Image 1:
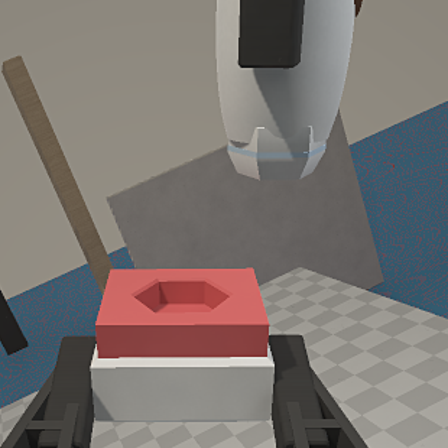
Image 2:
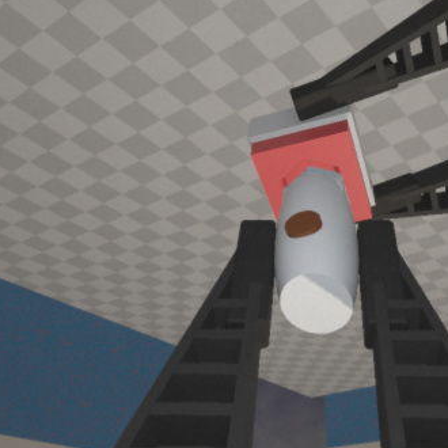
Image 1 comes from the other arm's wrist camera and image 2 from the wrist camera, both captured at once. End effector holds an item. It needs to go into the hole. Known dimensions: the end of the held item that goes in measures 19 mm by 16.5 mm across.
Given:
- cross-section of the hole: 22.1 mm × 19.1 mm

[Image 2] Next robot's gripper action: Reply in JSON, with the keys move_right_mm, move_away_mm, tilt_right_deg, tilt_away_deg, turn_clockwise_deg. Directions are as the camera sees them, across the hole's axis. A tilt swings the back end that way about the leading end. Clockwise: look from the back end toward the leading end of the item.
{"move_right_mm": -1.0, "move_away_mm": 19.6, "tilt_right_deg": 0, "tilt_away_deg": 0, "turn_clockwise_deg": 0}
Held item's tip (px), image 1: (275, 172)
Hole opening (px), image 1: (181, 294)
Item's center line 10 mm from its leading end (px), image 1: (278, 119)
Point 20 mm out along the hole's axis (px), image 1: (181, 207)
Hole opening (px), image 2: (313, 187)
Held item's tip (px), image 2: (317, 187)
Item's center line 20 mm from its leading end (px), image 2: (316, 232)
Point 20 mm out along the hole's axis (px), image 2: (313, 224)
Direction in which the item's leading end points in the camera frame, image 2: [0.02, -0.64, 0.77]
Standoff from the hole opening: 2.85 cm
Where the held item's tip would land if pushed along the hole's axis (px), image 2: (316, 136)
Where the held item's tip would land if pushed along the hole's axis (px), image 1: (266, 304)
